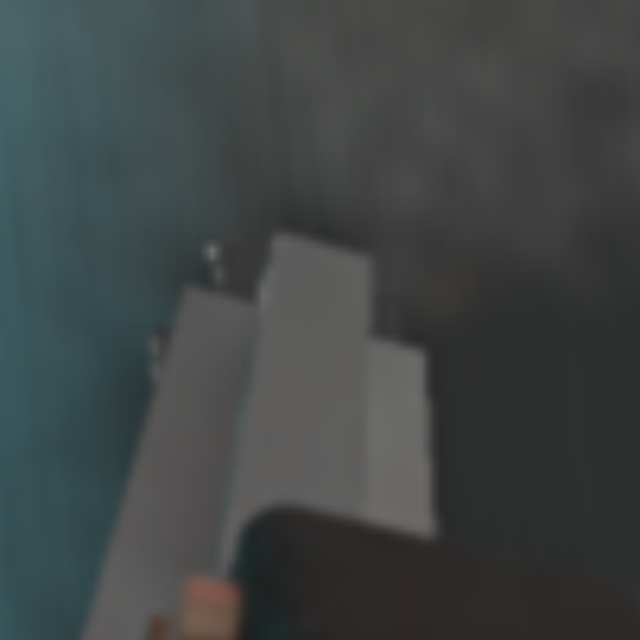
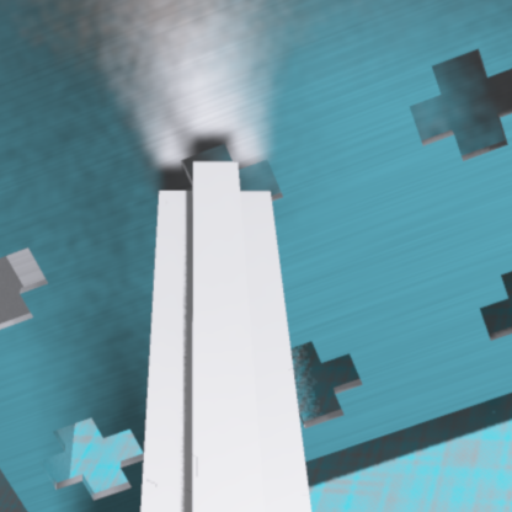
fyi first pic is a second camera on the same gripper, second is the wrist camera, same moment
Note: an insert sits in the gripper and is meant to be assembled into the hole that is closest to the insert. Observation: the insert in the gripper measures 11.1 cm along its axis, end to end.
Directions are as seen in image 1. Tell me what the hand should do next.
Swing the insert's tail end 2.4° further from the camera, pivoting on its tip. Turn it 22.3° anticlockwise, as seen from its tail end. Move the insert 1.0 mm to the left and 1.8 mm further from the camera. Then slide it straight in.
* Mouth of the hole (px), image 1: (280, 365)
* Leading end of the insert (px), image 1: (292, 367)
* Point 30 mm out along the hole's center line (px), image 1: (271, 513)
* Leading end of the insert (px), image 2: (214, 209)
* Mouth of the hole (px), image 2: (223, 197)
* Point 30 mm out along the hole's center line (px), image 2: (234, 288)
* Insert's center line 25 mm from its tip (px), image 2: (217, 291)
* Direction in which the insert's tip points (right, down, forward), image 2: [-0.01, -0.44, 0.90]
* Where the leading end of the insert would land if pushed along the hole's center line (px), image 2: (212, 194)
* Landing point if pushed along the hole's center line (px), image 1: (293, 344)

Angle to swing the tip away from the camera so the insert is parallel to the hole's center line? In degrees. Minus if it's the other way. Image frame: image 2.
1.6

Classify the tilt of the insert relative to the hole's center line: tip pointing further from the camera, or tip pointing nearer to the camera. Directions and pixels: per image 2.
Nearer
